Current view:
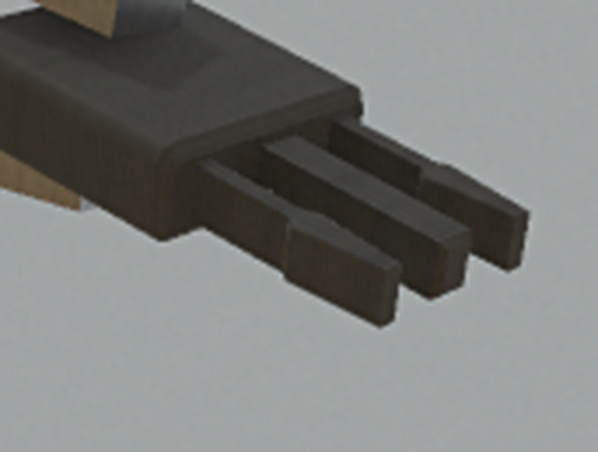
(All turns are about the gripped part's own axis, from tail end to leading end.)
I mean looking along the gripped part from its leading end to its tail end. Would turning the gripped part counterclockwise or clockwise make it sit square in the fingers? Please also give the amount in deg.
Clockwise, 10.1 degrees
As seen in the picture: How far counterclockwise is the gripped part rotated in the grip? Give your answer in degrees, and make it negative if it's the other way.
+10.1
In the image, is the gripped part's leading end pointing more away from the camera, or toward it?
Toward
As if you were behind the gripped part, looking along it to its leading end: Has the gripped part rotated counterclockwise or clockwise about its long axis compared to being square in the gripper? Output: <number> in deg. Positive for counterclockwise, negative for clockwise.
-10.1
